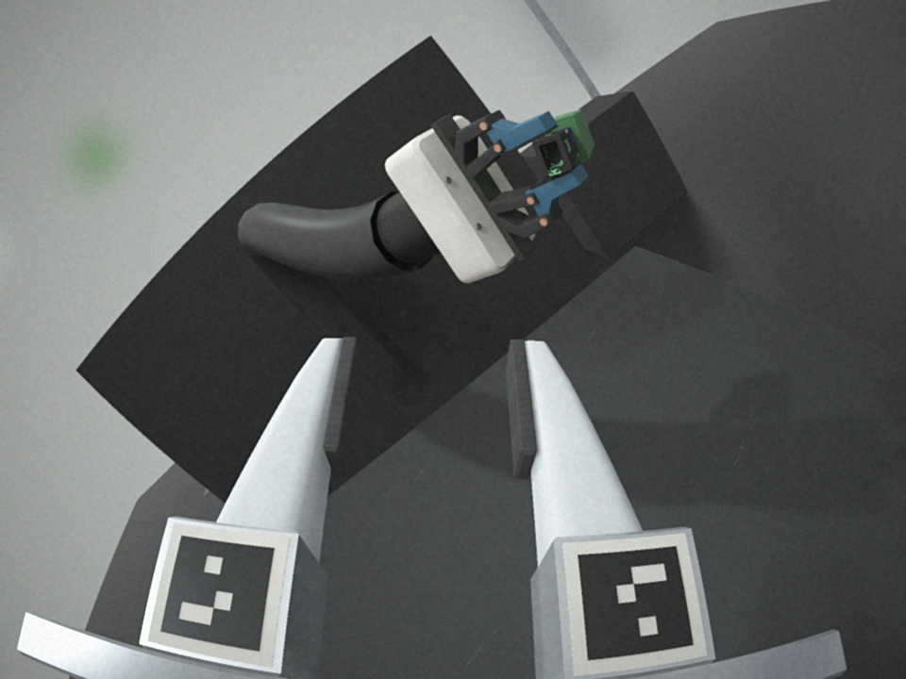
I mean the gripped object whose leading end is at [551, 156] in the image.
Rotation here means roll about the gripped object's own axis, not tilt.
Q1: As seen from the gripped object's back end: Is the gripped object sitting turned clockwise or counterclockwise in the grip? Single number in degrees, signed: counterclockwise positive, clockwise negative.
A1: +11

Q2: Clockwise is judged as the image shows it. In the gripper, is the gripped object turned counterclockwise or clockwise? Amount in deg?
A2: Clockwise, 11 degrees

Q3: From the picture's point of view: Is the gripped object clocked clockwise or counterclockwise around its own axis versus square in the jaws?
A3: Clockwise

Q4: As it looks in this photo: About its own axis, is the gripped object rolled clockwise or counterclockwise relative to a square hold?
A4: Clockwise
